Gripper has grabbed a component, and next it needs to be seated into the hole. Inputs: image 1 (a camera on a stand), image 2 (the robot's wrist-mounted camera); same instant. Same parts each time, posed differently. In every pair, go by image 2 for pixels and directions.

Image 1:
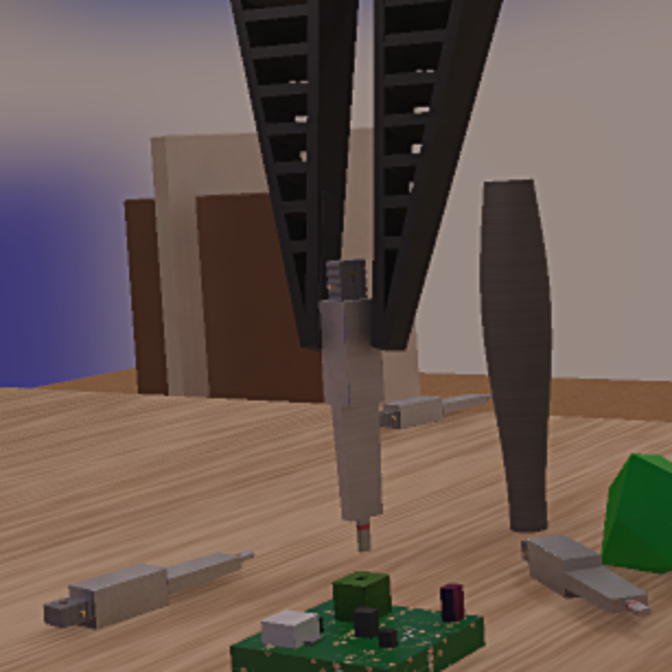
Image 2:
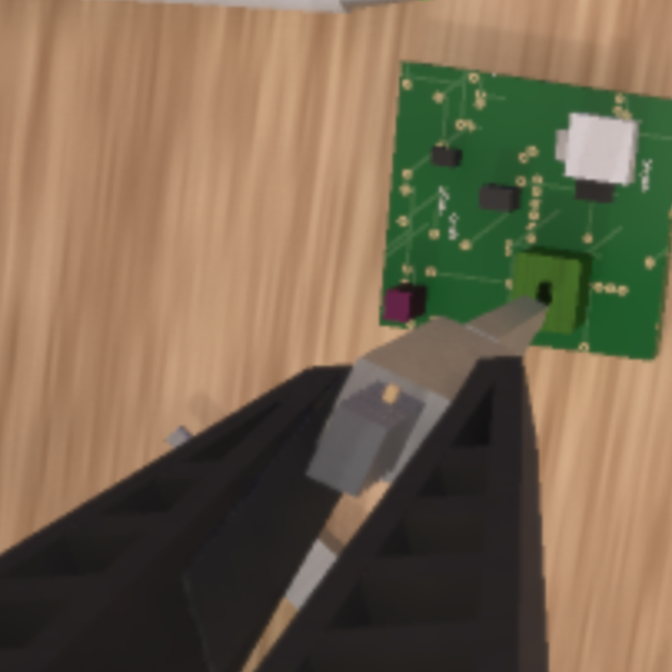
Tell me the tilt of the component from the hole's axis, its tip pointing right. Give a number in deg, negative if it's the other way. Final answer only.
0
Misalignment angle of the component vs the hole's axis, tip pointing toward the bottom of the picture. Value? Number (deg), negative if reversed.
0
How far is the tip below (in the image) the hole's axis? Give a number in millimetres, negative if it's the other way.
3.4

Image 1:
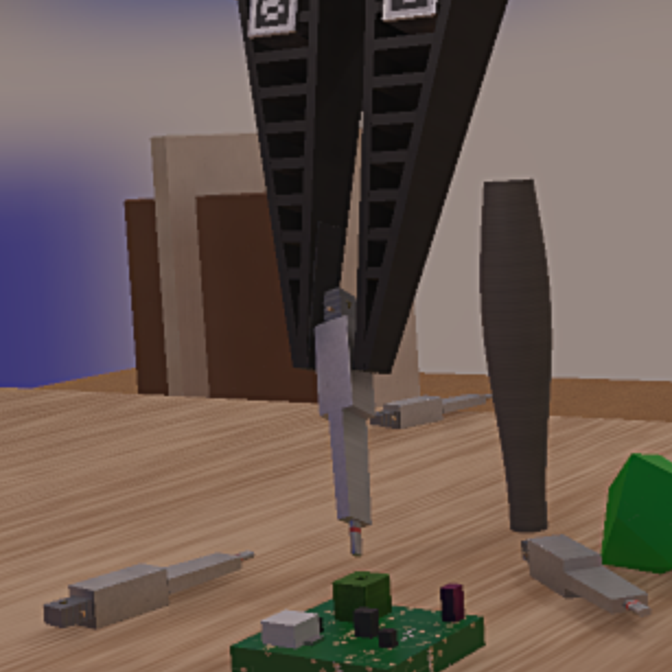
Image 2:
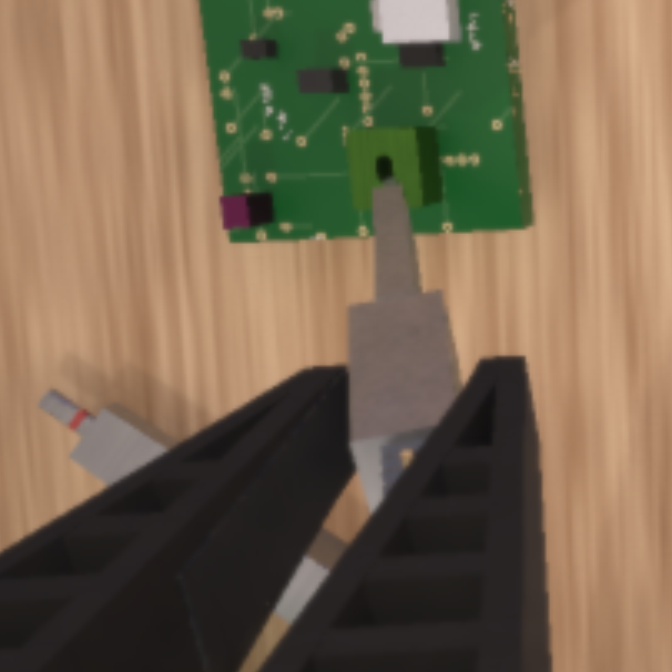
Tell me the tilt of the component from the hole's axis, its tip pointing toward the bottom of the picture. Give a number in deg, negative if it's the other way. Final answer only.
-27
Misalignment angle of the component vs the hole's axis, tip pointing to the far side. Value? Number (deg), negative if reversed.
16
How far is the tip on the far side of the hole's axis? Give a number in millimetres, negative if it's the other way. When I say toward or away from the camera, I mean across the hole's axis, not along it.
-2.4

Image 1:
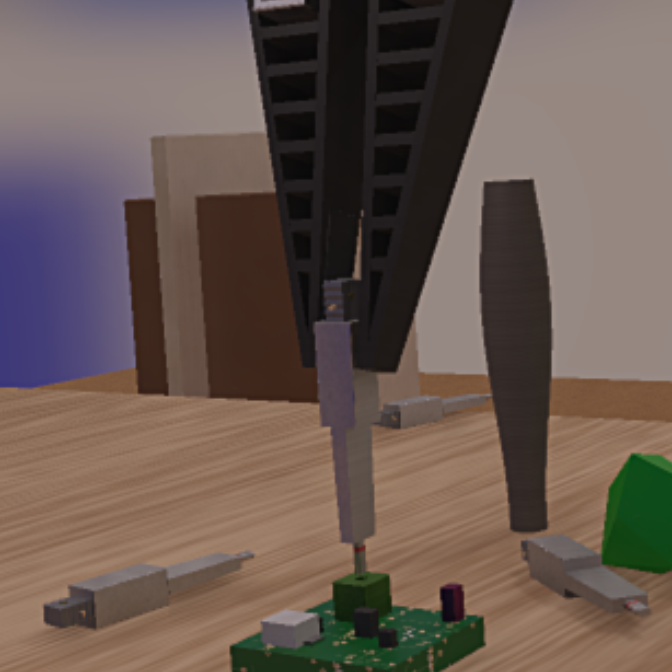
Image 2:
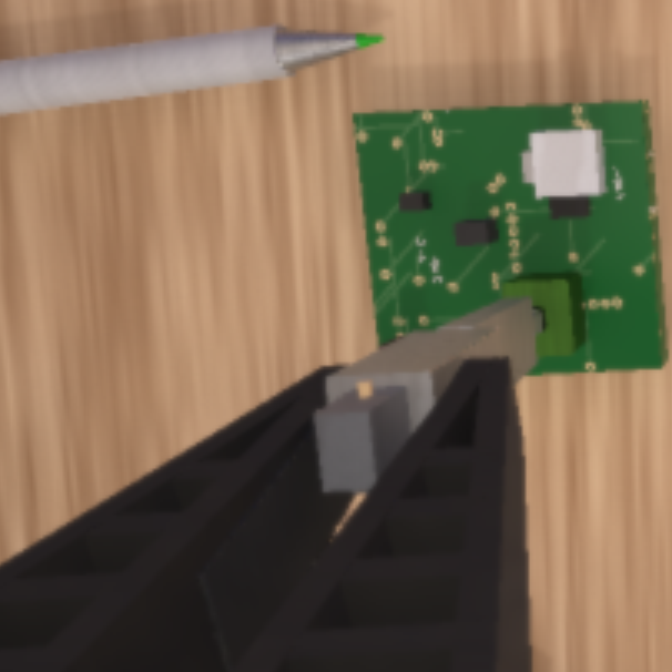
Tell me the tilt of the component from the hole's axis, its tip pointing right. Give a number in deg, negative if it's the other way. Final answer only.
0
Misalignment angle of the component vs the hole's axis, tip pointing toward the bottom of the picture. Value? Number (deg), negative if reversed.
0
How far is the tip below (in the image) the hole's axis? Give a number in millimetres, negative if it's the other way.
0.0

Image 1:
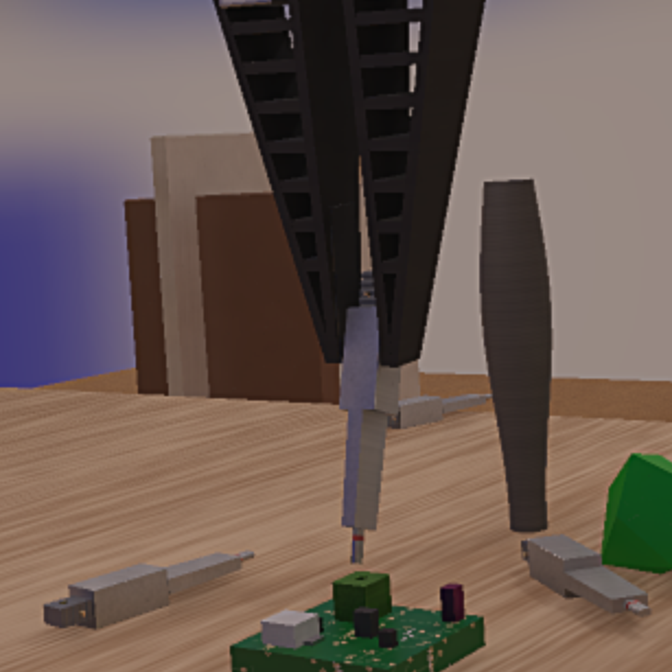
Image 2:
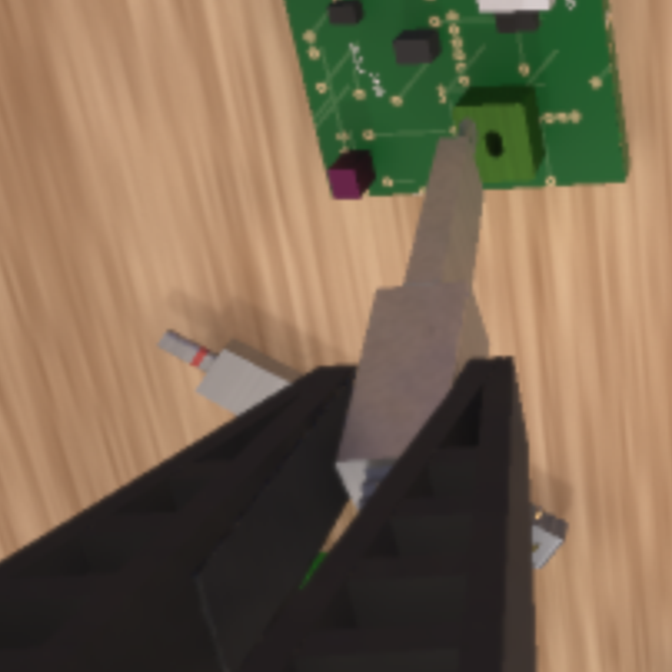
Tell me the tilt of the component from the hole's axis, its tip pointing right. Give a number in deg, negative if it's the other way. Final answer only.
-3
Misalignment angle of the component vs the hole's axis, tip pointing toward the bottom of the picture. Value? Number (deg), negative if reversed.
-18
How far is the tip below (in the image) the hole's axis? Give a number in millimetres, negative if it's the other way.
-4.3
